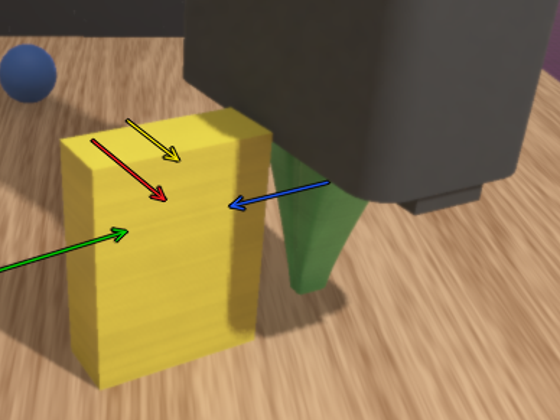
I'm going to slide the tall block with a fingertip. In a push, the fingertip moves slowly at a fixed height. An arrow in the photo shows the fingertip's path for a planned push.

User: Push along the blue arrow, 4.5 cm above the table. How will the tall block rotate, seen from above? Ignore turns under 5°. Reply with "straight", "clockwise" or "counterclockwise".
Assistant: straight
